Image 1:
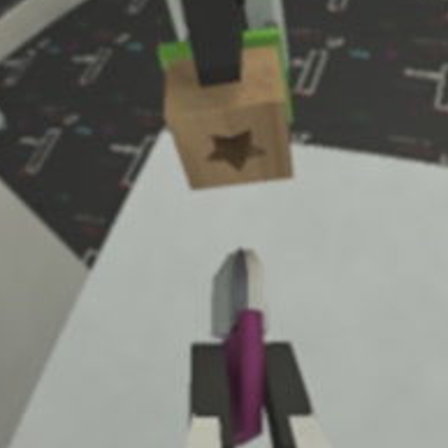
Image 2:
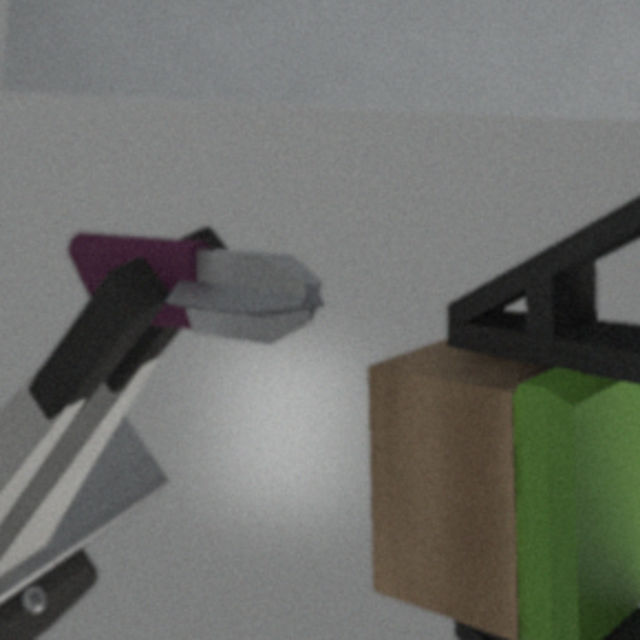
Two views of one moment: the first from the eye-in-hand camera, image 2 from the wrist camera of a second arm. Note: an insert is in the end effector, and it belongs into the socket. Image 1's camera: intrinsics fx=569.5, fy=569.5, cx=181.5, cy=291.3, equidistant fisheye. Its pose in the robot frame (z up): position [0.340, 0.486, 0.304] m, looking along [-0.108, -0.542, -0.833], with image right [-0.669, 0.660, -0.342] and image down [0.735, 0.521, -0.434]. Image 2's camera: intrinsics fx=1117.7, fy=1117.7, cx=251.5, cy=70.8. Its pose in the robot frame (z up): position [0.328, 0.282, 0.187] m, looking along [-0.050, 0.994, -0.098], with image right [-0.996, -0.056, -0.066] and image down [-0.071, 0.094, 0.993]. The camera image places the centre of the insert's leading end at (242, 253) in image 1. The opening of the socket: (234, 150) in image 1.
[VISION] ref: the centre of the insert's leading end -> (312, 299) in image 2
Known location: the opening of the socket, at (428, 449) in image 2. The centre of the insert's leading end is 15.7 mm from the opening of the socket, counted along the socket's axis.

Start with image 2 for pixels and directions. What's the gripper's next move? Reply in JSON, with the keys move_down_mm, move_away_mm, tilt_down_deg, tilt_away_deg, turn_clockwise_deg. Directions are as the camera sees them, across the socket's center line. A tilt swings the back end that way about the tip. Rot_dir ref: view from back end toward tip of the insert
{"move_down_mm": 14.7, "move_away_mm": 6.2, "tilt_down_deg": -2, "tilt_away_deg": 2, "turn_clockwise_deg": -28}
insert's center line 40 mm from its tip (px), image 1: (240, 436)
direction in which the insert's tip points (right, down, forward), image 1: [0.05, -0.88, 0.47]
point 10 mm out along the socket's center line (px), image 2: (358, 432)
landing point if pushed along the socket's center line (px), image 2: (418, 314)
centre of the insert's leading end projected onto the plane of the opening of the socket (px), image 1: (238, 196)
